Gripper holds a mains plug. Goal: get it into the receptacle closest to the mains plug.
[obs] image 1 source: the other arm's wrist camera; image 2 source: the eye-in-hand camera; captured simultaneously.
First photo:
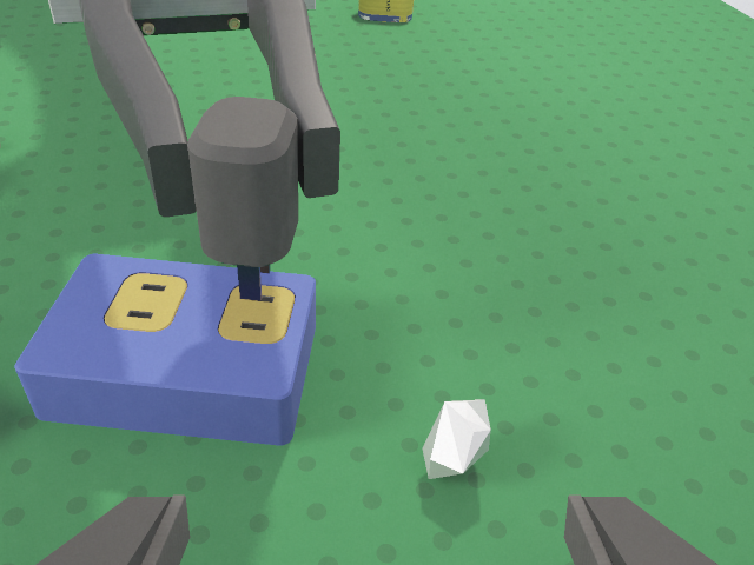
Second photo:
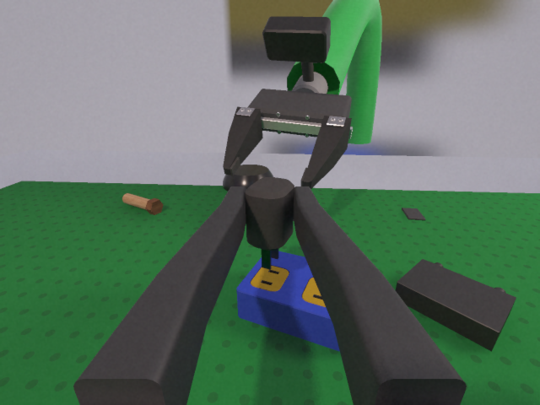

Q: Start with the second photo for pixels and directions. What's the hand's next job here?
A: It's lined up and straight, so push it straight in.
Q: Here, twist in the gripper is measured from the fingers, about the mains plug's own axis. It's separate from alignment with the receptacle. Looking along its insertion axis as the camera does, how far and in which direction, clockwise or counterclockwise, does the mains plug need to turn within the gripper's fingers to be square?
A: It needs to turn 23.1° counterclockwise in the fingers.
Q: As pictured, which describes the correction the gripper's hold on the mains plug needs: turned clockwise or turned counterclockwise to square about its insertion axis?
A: It needs to be turned counterclockwise.
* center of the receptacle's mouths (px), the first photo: (257, 311)
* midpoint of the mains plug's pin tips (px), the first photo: (255, 285)
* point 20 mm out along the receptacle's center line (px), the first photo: (254, 263)
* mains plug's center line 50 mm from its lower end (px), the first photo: (245, 139)
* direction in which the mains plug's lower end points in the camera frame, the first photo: [-0.06, 0.75, 0.66]
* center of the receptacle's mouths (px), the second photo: (270, 277)
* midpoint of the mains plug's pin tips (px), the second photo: (270, 263)
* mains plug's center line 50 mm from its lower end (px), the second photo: (270, 192)
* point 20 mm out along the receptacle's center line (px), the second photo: (270, 251)
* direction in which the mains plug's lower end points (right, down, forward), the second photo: [0.00, 0.92, 0.39]
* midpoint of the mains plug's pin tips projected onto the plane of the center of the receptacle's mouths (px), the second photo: (270, 277)
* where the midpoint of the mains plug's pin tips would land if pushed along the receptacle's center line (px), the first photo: (257, 311)
